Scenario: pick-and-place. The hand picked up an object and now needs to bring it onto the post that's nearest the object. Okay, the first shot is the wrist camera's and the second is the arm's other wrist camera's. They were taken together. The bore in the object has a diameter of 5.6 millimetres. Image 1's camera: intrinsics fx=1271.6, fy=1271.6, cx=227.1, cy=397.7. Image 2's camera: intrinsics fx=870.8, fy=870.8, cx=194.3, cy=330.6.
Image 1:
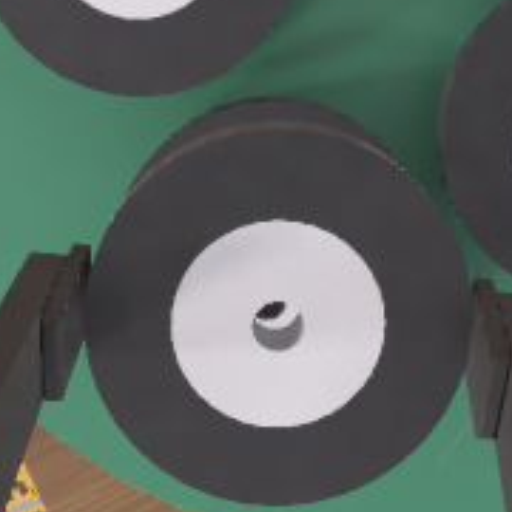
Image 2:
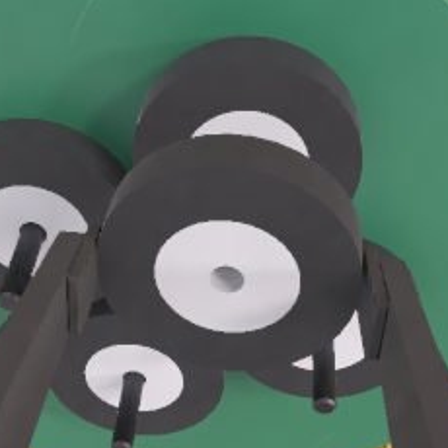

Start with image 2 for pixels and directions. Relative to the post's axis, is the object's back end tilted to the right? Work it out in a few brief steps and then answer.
Leading end at (233, 242)
10 mm back along its center line: (226, 282)
If it were straight, that would be at (229, 282)
The difference has a component of 3.6 px to the left
At about 6.34 px/mm, that's 3.6 / 6.34 = 0.6 mm
Its back end leans asin(0.6 / 10) = 3° that way, so its leading end points to the right
Answer: no
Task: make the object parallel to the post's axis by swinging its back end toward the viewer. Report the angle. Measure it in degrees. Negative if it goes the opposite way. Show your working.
Leading end at (233, 242)
10 mm back along its center line: (226, 282)
If it were straight, that would be at (229, 282)
The difference has a component of 0.2 px toward the viewer
At about 4.74 px/mm, that's 0.2 / 4.74 = 0.0 mm
Its back end leans asin(0.0 / 10) = 0° that way
Answer: 0
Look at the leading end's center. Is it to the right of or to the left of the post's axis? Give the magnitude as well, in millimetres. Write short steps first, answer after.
Leading end at (233, 242), post at (240, 238)
Gap along the axis ≈ 1.3 mm
Pushed straight on, it lands at (233, 237)
Its miss has a component of 6.6 px to the left
Scale that way ≈ 6.0 px/mm
Offset = 6.6 / 6.0 = 1.1 mm
Answer: 1.1 mm left
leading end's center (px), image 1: (275, 305)
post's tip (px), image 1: (266, 302)
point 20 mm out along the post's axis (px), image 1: (260, 348)
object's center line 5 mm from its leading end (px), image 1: (276, 316)
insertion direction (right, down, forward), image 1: [0.06, -0.31, 0.95]
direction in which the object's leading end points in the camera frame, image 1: [0.00, -0.31, 0.95]
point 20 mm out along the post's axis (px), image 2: (233, 321)
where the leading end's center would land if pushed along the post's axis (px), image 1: (275, 302)
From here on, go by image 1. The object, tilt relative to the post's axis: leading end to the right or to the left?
left
